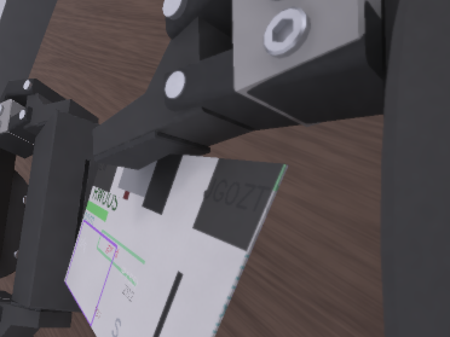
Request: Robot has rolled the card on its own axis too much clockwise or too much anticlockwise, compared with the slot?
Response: clockwise

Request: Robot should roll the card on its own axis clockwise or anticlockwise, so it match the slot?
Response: anticlockwise

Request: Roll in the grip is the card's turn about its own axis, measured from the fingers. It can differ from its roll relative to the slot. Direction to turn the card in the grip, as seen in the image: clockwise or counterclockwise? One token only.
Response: counterclockwise

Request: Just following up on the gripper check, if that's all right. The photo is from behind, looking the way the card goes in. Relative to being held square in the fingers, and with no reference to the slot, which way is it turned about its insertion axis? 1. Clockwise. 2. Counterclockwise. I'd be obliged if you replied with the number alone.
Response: 1

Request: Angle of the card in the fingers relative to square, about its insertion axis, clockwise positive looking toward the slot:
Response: +14°

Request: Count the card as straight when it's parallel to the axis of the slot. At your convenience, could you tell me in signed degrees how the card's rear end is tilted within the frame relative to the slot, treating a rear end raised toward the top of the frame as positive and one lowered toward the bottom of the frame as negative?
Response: -16°

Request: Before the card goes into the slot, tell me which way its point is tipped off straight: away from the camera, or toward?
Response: Away

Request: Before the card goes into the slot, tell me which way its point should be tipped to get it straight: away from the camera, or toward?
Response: Toward

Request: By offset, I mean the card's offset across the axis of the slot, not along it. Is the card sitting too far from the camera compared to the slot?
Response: No

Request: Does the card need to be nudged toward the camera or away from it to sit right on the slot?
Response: Away from it
